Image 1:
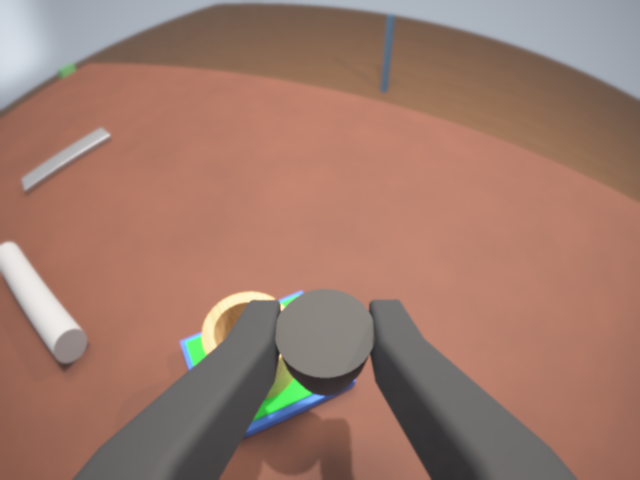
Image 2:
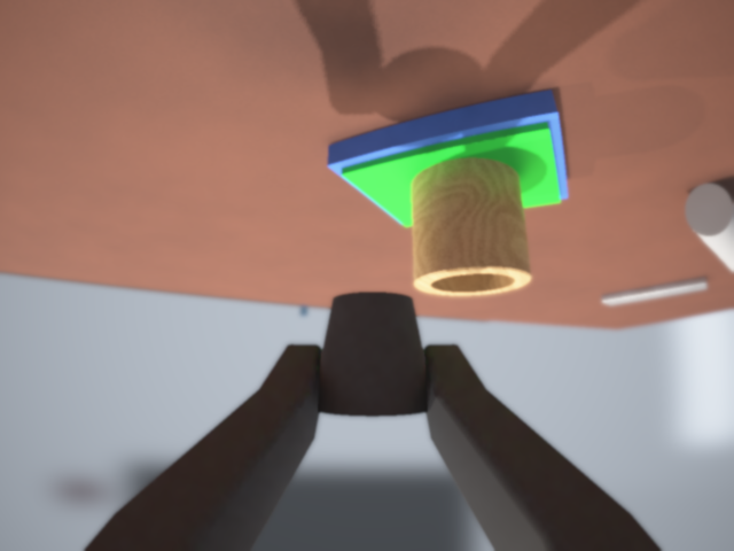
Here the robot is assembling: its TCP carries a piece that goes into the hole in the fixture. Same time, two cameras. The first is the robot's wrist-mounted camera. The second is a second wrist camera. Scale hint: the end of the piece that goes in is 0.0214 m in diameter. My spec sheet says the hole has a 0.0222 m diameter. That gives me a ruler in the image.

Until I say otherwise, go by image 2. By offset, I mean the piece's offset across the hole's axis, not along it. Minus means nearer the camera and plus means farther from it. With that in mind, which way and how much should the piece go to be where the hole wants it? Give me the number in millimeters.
+18.7 mm
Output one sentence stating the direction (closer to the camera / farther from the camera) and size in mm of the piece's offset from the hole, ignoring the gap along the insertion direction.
The piece is 18.7 mm closer to the camera.
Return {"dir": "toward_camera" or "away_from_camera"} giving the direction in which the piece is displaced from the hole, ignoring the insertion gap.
{"dir": "toward_camera"}
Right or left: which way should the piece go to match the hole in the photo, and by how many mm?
Right, 23.4 mm
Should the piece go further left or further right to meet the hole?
right
